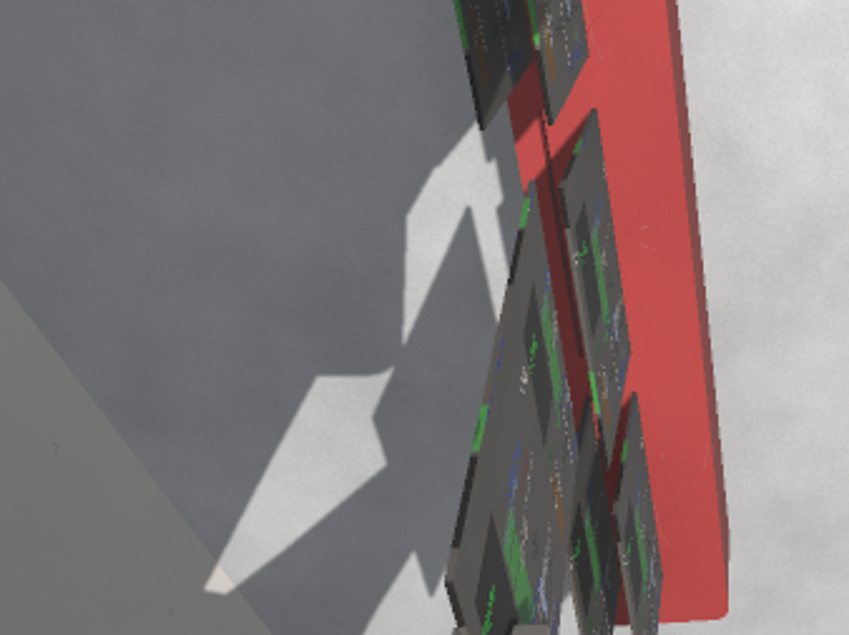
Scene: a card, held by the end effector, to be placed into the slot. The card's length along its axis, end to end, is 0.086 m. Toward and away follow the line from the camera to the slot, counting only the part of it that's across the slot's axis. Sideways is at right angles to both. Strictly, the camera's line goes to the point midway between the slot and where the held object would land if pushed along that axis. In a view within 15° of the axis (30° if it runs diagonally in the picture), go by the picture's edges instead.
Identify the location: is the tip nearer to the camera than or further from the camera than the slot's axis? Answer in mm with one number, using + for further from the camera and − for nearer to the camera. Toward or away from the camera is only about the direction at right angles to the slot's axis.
-7.6
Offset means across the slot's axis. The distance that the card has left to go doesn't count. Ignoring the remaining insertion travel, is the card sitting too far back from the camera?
No.
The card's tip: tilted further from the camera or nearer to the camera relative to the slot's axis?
nearer
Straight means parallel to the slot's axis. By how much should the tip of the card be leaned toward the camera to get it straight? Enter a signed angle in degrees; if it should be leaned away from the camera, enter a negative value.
-8.3°
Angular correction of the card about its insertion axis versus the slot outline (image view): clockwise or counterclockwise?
counterclockwise
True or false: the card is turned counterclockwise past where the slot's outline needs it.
False
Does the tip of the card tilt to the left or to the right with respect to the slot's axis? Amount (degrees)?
5.5° left
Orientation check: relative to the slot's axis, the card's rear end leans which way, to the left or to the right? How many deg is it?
5.5° right
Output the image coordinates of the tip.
[556, 326]
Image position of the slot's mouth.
[561, 241]
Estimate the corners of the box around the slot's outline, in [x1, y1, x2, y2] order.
[537, 116, 583, 353]
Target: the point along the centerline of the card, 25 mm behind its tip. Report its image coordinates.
[542, 417]
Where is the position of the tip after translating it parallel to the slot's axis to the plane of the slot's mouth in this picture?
[591, 217]
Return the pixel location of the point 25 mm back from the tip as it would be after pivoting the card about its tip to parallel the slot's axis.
[534, 393]
